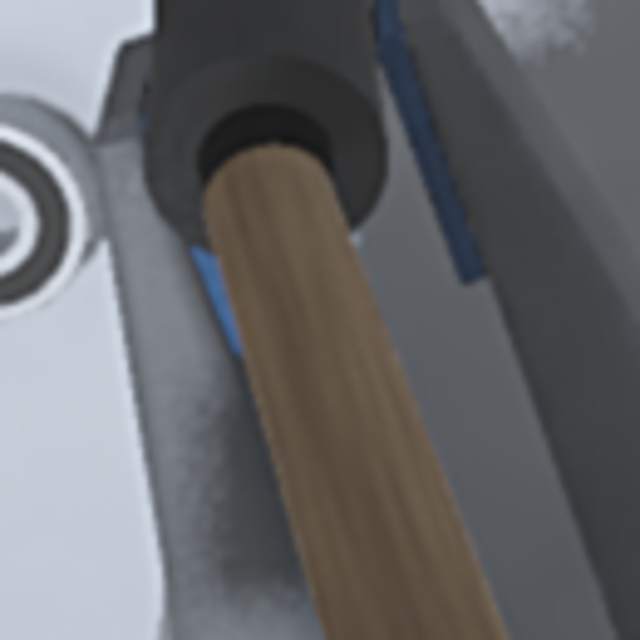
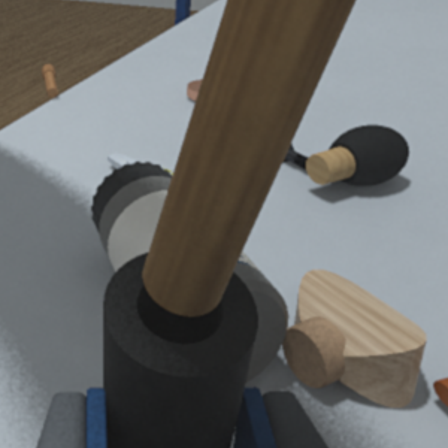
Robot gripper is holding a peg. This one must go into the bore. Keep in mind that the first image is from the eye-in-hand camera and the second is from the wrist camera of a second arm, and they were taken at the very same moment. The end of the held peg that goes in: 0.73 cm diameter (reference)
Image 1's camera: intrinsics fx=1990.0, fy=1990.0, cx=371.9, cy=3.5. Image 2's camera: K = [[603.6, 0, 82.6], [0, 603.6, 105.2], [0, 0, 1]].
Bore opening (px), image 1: [266, 163]
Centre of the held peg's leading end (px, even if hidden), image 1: [265, 193]
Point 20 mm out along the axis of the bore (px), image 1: [272, 378]
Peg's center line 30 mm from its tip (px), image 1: [389, 561]
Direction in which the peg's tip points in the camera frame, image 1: [-0.23, -0.45, 0.86]
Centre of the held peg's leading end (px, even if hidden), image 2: [180, 286]
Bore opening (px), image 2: [179, 306]
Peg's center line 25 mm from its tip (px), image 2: [267, 56]
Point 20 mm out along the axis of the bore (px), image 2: [198, 134]
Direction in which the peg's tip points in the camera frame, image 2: [-0.14, 0.79, 0.60]
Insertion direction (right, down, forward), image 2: [0.02, 0.83, 0.55]
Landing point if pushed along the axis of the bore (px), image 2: [177, 307]
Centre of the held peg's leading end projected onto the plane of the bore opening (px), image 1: [264, 165]

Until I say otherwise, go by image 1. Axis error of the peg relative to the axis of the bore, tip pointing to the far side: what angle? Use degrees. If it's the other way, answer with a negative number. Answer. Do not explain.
0

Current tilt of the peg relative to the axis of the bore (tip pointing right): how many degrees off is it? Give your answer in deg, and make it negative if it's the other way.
-9

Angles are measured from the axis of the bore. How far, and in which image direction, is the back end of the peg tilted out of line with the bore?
9° to the right

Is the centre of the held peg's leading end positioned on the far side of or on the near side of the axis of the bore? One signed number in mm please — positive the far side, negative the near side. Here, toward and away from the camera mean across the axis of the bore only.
0
